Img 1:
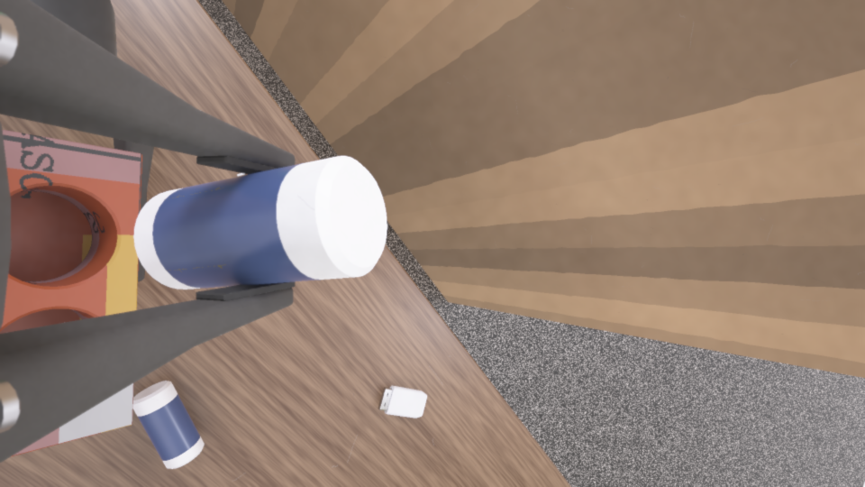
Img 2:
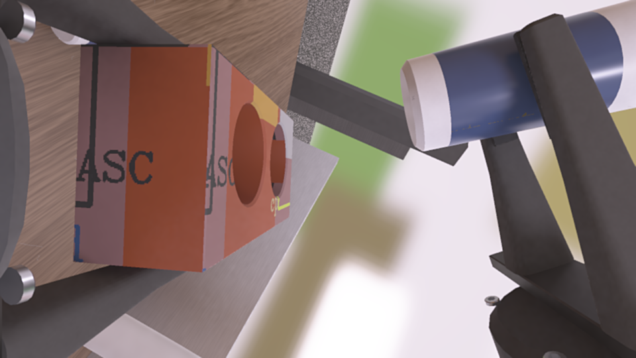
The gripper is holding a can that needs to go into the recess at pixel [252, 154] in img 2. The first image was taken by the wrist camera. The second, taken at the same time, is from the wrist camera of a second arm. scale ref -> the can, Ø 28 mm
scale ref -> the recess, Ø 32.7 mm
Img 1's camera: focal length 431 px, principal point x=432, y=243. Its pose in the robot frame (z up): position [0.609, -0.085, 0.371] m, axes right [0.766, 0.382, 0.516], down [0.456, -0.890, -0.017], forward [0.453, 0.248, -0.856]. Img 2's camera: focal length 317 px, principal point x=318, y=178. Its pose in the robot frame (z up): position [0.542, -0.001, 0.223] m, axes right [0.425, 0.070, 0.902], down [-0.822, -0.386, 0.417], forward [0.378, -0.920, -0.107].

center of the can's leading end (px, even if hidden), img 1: x=179, y=240
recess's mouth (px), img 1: x=58, y=236
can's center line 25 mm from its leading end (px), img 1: x=245, y=231
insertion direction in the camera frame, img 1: [-0.80, -0.01, 0.60]
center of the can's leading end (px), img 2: x=407, y=108
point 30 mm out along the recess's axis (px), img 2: x=344, y=158
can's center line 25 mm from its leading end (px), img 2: x=494, y=87
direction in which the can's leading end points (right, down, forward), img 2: [-0.96, 0.19, 0.21]
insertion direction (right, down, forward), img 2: [-0.99, -0.05, 0.11]
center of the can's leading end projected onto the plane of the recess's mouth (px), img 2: x=255, y=105
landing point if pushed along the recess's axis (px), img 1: x=118, y=240
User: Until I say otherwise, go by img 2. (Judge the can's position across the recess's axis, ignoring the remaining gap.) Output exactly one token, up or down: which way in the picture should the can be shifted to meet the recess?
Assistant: down
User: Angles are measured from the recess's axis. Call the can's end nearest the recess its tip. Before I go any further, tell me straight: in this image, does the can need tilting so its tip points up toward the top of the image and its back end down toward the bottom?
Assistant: Yes
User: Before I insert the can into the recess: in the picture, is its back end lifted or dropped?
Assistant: Lifted
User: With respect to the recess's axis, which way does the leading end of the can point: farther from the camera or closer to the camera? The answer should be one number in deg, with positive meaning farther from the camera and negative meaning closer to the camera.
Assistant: +4
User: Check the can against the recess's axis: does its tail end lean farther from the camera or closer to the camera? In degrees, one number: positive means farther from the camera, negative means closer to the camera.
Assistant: -4
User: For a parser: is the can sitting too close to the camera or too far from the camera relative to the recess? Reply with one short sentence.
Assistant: It is too far from the camera.
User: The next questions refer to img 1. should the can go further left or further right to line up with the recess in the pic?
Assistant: further left
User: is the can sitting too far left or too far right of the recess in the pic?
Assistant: too far right
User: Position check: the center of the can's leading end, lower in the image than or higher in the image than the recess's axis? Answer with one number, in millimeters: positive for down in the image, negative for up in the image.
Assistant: +1.3
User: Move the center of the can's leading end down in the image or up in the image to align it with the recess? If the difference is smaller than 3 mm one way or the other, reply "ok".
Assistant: ok
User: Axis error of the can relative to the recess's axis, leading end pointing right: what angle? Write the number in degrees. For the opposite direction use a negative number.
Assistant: -14
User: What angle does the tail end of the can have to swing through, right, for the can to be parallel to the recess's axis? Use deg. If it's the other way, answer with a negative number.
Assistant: -14
